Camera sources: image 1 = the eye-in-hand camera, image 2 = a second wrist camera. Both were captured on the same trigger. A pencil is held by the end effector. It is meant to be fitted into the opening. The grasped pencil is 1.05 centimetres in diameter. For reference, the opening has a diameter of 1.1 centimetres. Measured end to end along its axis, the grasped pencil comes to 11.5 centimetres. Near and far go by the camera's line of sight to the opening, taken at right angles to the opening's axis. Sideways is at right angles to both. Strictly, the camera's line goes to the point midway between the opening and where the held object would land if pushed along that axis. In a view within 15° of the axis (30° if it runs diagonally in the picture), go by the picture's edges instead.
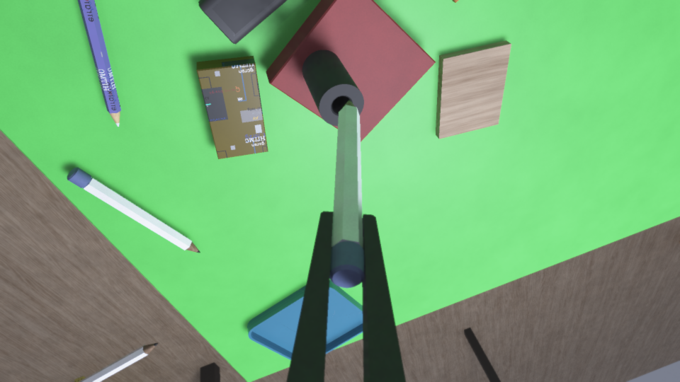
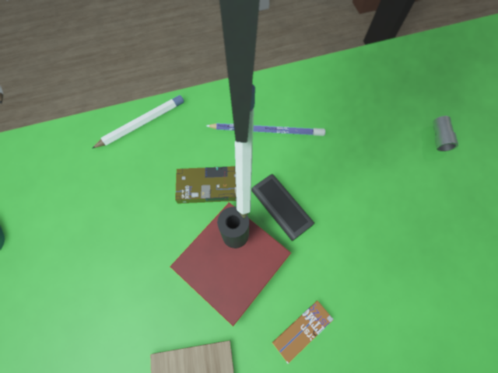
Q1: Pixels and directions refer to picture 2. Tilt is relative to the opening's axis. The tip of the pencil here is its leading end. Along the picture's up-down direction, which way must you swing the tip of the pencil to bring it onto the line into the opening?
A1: Upward
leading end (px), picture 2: [244, 218]
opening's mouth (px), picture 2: [233, 221]
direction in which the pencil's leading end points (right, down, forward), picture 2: [-0.01, 0.61, 0.79]
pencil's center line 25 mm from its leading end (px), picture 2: [244, 199]
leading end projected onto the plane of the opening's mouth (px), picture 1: [343, 90]
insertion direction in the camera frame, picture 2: [0.00, 0.37, 0.93]
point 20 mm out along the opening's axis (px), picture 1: [351, 124]
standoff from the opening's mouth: 11.6 mm
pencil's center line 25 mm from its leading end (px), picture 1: [349, 125]
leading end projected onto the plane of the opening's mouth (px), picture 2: [244, 222]

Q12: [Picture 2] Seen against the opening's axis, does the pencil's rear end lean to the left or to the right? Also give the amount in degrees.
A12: right, 1°

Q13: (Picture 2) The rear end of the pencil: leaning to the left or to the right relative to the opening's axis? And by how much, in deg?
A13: right, 1°

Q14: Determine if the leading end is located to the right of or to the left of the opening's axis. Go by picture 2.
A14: right

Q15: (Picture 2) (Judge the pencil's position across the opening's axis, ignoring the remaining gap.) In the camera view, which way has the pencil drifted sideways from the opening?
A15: To the right
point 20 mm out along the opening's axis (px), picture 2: [231, 214]
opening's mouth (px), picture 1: [341, 105]
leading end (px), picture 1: [349, 100]

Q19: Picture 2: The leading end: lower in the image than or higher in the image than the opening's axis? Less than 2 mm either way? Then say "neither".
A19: neither

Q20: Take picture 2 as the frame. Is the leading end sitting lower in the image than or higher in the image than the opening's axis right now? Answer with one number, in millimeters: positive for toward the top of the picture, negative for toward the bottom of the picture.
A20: -0.6

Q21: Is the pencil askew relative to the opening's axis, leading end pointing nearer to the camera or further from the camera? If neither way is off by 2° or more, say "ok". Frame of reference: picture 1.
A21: further

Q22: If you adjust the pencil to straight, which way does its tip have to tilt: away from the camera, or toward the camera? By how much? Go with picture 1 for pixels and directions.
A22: Toward the camera, 9 degrees

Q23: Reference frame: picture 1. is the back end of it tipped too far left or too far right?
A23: left
